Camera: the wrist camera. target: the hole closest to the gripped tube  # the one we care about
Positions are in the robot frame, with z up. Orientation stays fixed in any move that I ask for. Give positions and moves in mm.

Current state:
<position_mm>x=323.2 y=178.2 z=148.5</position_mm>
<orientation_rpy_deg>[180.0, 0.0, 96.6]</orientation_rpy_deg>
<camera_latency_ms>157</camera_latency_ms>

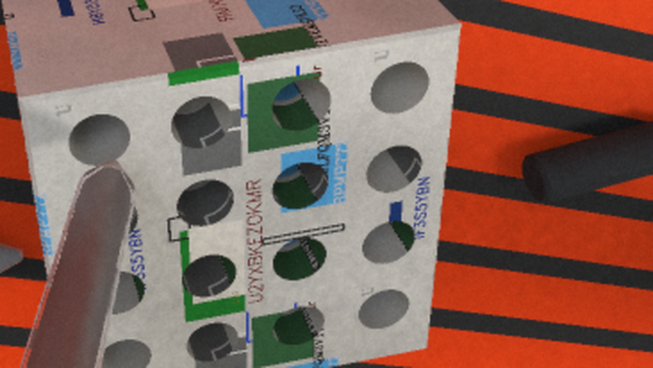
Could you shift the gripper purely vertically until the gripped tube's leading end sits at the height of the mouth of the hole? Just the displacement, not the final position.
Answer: x=0.0 y=0.0 z=-9.0
